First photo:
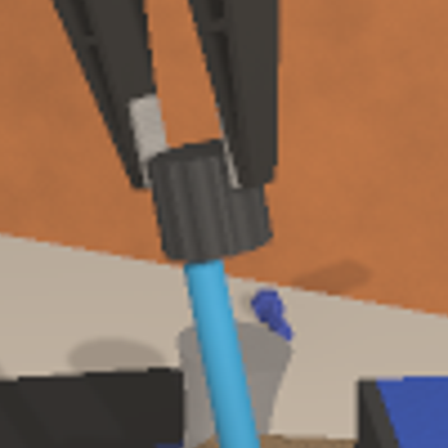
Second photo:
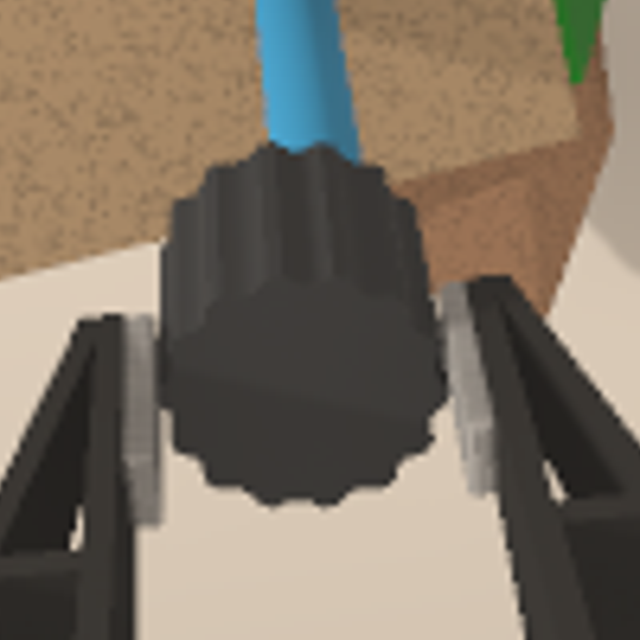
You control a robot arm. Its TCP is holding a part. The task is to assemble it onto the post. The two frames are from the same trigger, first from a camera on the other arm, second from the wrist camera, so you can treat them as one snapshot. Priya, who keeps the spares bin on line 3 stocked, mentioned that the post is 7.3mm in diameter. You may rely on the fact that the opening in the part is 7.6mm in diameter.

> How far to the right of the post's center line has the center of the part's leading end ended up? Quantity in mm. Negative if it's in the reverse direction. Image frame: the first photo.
+3.4
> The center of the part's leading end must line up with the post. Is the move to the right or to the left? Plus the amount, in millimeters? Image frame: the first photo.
Left, 3.4 mm
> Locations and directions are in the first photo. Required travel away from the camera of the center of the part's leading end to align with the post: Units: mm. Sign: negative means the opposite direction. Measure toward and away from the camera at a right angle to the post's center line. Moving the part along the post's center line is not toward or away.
+0.4
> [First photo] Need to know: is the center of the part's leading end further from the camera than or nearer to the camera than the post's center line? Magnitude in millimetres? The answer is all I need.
Nearer, 0.4 mm
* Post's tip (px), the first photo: (202, 260)
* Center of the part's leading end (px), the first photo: (218, 246)
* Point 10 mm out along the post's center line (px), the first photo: (191, 206)
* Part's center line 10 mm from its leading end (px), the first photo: (208, 192)
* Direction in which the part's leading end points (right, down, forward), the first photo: [0.19, 0.98, 0.02]
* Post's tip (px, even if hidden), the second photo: (323, 214)
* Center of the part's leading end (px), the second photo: (292, 255)
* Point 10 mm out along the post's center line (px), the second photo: (333, 287)
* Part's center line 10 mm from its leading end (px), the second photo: (298, 330)
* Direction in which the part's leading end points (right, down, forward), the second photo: [-0.01, -0.53, 0.85]
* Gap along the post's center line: 2.0 mm
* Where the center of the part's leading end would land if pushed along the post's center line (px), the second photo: (290, 241)
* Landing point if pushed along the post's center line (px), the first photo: (220, 257)
